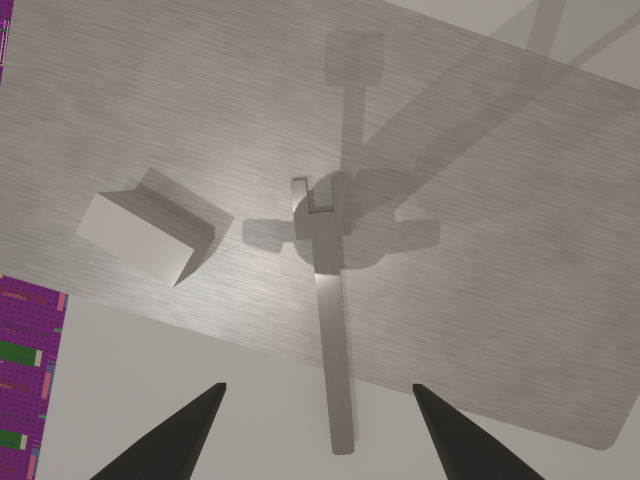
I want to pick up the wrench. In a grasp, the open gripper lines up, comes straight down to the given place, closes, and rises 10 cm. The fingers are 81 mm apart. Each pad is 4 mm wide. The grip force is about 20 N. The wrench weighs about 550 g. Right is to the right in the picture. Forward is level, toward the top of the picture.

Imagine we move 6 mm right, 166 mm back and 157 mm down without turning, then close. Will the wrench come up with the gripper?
No.

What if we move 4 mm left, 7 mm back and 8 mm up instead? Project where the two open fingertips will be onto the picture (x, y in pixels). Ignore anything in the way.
(212, 412) and (407, 413)

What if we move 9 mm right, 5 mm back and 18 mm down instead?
(255, 374) and (421, 375)

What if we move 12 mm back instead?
(227, 412) and (411, 413)

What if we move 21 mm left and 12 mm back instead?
(179, 412) and (363, 413)

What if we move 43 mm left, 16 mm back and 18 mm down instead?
(150, 395) and (315, 396)

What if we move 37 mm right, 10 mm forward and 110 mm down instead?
(315, 289) and (426, 290)

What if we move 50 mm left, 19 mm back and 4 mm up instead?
(111, 431) and (298, 433)

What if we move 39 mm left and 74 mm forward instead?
(122, 217) and (324, 218)
